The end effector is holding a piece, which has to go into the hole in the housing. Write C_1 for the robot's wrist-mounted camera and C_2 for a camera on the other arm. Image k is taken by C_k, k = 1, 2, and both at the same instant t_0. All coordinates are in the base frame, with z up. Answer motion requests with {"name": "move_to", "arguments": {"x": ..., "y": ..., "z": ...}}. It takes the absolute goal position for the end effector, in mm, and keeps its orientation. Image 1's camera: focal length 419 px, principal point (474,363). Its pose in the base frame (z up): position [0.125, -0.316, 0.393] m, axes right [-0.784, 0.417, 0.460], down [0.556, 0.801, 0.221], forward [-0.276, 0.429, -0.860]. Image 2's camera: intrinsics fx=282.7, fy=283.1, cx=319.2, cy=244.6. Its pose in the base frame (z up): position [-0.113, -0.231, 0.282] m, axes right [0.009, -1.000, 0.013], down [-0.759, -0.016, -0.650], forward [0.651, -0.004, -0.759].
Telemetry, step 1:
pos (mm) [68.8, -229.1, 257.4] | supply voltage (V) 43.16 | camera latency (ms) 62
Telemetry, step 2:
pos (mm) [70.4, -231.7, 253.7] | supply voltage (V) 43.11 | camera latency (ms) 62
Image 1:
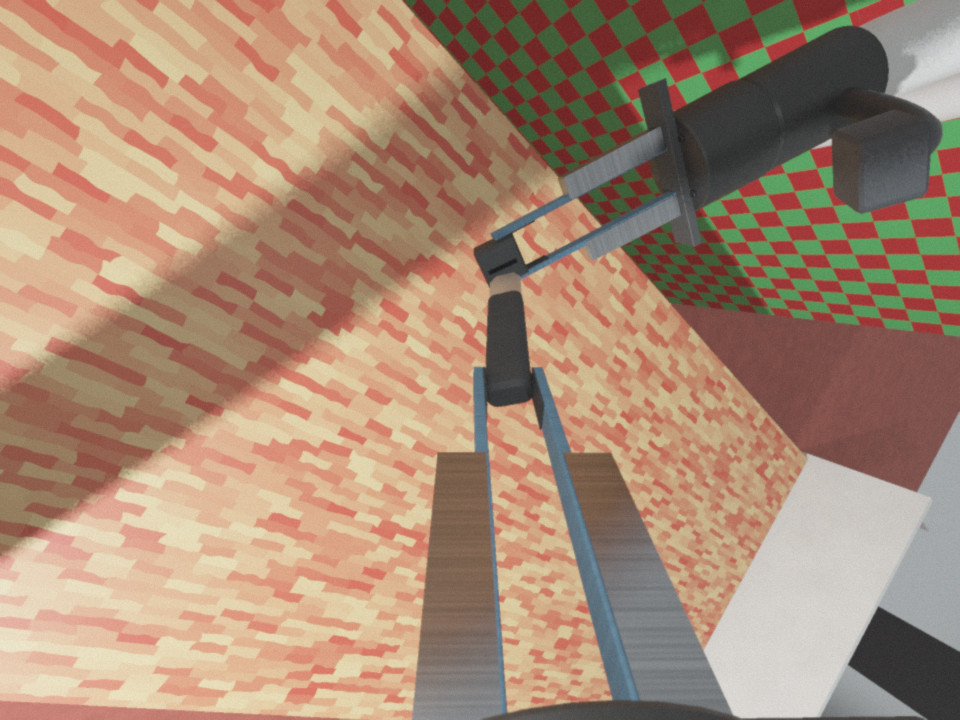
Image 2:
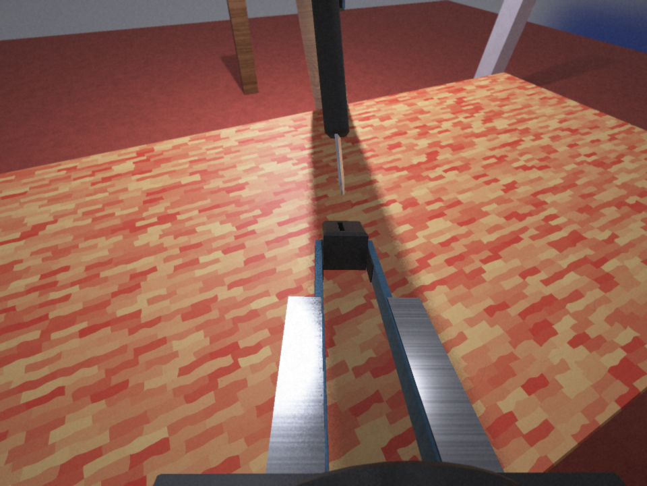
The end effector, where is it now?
[70.4, -231.7, 253.7]
